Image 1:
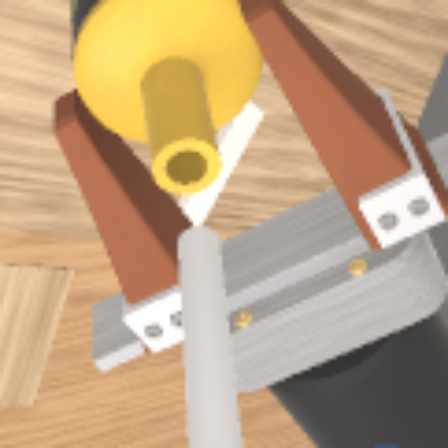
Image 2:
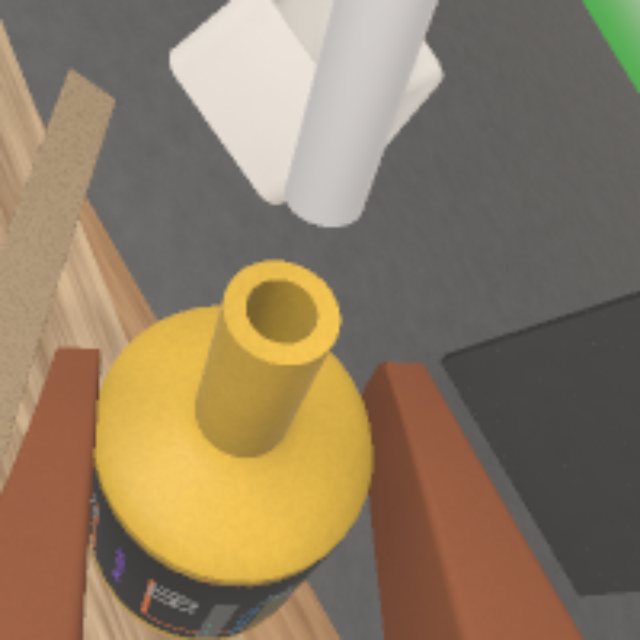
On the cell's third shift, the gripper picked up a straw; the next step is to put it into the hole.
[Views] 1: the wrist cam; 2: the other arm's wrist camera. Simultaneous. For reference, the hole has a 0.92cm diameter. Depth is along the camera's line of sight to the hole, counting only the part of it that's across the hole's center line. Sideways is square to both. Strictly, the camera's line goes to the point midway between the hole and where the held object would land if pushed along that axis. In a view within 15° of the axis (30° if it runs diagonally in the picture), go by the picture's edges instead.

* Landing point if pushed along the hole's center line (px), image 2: (279, 311)
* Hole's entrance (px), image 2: (281, 310)
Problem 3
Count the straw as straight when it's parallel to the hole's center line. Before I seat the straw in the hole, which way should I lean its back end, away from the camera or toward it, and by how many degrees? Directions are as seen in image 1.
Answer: Away from the camera, by 8 degrees.
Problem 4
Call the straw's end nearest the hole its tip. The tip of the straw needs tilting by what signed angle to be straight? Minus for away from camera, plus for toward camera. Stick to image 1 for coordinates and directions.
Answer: +8°
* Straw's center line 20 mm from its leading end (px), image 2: (375, 30)
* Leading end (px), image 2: (323, 198)
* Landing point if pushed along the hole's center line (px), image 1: (185, 168)
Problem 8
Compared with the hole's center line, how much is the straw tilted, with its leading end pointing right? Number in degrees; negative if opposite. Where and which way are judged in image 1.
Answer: 3
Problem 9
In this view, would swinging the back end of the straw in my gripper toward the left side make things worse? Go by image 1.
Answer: Yes
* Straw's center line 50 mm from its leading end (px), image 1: (214, 430)
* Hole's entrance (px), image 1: (186, 167)
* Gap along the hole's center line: 23.3 mm
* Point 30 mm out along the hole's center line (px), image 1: (204, 266)
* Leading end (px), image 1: (198, 243)
